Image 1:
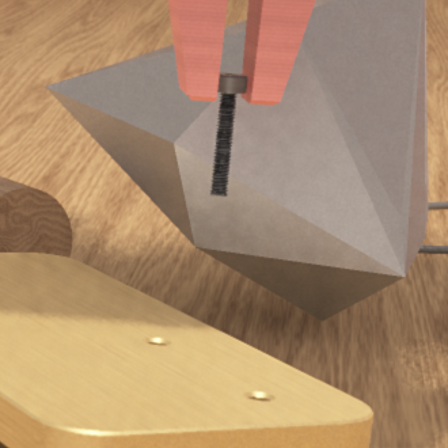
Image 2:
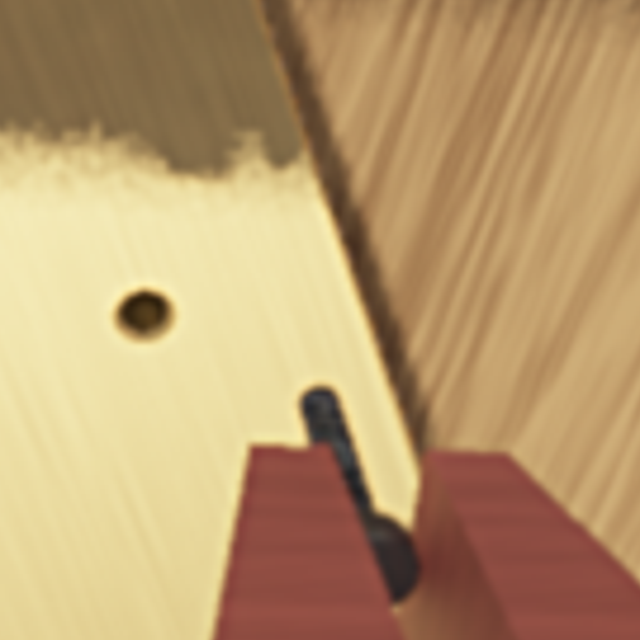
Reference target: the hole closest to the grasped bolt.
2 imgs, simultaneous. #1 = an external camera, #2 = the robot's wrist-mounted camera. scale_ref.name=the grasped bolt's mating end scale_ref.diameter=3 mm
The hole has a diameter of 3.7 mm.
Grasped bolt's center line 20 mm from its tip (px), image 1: [230, 76]
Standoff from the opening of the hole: 24.1 mm
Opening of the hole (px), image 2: [144, 315]
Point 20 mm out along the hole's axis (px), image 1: [169, 224]
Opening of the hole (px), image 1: [157, 341]
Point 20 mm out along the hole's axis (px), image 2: [172, 457]
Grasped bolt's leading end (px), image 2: [318, 401]

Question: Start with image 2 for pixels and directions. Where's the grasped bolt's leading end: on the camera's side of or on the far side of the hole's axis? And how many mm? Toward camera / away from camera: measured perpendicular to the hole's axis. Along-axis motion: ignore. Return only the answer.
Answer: Camera's side, 4.3 mm
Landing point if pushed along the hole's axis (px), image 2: [266, 234]
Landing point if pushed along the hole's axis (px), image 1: [202, 334]
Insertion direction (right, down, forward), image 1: [-0.07, 0.96, 0.26]
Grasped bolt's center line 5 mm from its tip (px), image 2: [330, 440]

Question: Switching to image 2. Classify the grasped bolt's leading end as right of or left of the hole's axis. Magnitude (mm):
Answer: Right, 10.2 mm

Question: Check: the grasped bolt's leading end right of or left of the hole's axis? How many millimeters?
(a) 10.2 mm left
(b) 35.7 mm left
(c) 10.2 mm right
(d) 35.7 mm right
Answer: c
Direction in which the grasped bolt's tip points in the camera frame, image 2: [0.02, -0.46, 0.89]
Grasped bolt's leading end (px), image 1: [218, 195]
